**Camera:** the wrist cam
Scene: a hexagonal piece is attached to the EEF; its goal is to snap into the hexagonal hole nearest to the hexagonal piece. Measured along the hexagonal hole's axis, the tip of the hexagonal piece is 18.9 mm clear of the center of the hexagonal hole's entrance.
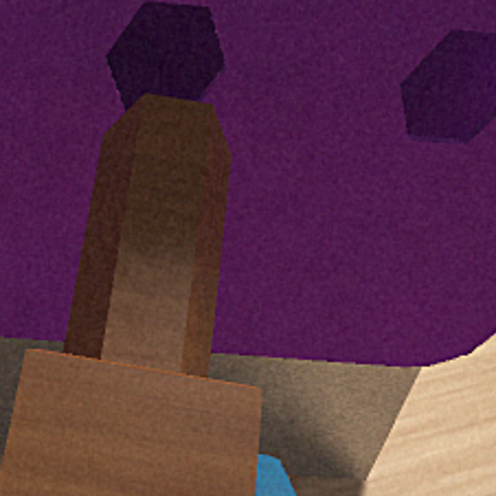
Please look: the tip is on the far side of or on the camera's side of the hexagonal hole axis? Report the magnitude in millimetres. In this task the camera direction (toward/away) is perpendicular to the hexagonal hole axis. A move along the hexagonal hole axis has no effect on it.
Far side, 5 mm
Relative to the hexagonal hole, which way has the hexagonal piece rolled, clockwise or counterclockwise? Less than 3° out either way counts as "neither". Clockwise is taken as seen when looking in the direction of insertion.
neither
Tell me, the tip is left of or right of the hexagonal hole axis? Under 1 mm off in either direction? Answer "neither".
Left
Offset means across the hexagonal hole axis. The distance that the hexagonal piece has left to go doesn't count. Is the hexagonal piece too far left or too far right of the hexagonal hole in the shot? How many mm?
Left, 3 mm
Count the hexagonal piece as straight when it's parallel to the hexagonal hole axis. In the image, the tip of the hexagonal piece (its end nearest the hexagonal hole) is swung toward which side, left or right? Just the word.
right
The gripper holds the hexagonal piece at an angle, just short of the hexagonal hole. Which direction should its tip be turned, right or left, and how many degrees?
Left, 14.9 degrees
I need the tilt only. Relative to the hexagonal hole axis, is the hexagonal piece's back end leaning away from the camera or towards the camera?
Away
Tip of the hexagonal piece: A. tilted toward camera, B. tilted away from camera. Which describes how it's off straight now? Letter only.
A
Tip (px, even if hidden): (168, 140)
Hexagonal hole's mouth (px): (166, 63)
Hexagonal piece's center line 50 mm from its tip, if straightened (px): (202, 300)
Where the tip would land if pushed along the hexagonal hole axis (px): (158, 96)
